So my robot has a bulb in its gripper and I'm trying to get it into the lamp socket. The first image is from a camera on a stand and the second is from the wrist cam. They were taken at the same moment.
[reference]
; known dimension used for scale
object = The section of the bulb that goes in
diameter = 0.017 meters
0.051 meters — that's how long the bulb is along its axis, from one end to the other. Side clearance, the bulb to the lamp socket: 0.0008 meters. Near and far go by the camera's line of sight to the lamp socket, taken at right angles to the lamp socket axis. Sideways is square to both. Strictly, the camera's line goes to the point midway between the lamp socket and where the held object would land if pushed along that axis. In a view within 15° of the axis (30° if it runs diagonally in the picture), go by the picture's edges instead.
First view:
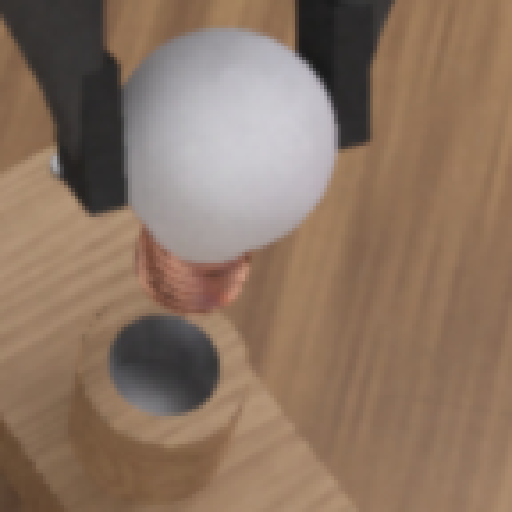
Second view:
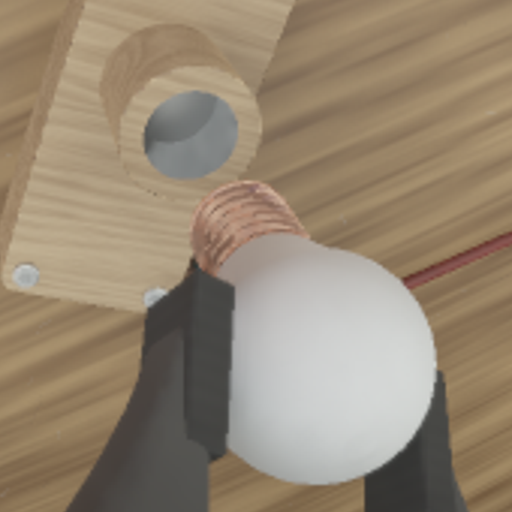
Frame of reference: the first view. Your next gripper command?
It's lined up and straight, so push it straight in.
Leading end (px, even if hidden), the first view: (189, 268)
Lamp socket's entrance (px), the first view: (164, 364)
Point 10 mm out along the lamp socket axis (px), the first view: (171, 337)
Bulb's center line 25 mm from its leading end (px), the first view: (210, 182)
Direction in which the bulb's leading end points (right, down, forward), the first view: [-0.01, 0.53, 0.85]
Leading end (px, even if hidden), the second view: (238, 224)
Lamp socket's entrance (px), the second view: (191, 136)
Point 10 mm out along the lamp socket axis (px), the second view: (203, 159)
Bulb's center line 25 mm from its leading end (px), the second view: (288, 316)
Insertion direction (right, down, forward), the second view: [-0.33, -0.44, 0.83]
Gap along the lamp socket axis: 33.2 mm
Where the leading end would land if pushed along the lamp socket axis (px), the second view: (191, 136)
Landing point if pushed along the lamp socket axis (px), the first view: (164, 364)
